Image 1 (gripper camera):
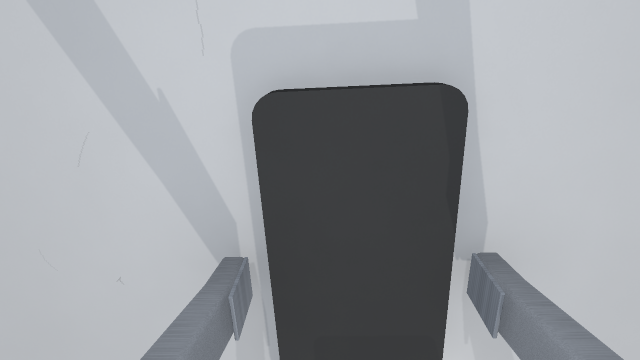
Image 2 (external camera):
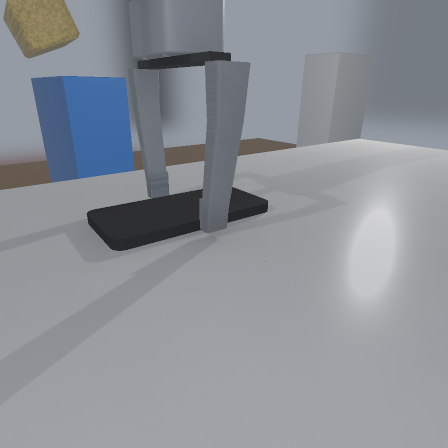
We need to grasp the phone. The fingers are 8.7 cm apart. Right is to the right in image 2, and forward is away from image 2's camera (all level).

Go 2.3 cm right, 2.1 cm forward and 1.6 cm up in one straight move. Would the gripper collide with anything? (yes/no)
no
